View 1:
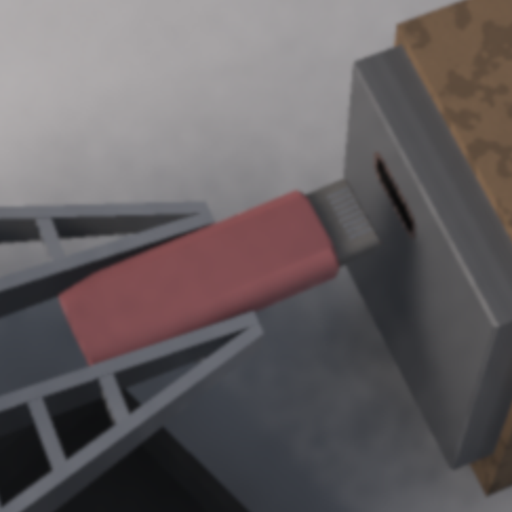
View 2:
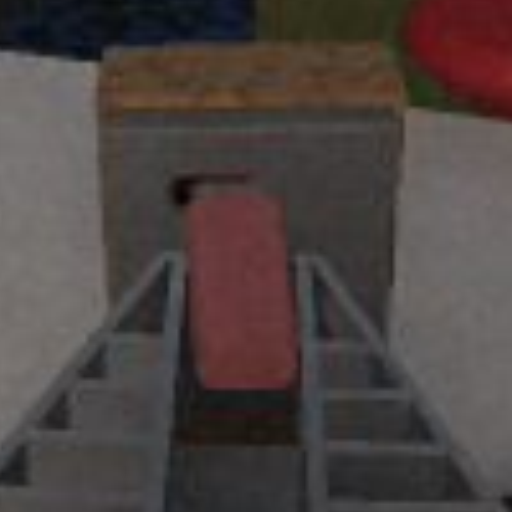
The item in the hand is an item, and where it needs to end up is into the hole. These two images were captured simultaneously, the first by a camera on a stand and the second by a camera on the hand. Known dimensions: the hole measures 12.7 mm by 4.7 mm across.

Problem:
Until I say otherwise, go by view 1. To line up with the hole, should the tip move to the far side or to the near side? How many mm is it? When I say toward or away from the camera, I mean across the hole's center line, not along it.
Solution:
4.7 mm to the far side

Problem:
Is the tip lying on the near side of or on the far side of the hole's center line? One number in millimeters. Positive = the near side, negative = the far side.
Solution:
4.7

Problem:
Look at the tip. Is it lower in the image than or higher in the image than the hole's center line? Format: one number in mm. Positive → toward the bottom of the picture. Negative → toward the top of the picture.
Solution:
0.8

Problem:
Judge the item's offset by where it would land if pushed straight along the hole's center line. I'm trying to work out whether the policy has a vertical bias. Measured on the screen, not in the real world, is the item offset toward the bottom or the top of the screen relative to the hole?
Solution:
Bottom

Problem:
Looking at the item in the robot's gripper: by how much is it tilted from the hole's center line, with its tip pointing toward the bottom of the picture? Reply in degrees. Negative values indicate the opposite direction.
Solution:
-2

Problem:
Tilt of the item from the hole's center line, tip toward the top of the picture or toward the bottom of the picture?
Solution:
Up

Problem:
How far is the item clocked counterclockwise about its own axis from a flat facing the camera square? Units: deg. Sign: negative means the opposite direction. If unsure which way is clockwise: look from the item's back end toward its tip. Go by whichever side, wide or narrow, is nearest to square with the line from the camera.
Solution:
24
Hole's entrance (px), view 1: (394, 195)
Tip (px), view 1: (361, 214)
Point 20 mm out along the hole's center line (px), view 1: (274, 241)
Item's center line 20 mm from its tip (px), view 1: (239, 265)
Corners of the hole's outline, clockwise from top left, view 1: (378, 153), (414, 221), (411, 236), (376, 170)
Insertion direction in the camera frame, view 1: [0.91, -0.38, 0.17]
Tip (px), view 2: (229, 192)
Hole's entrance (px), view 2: (211, 191)
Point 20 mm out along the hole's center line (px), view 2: (211, 256)
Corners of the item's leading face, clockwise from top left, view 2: (191, 181), (268, 181), (267, 204), (191, 203)
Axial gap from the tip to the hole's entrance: 7.1 mm
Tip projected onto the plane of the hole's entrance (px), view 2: (229, 171)
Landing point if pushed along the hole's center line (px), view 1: (405, 197)

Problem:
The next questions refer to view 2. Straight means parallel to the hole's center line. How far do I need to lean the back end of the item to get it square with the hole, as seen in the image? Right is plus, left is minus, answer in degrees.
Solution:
-2°

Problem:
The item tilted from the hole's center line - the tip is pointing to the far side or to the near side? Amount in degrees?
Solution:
0°
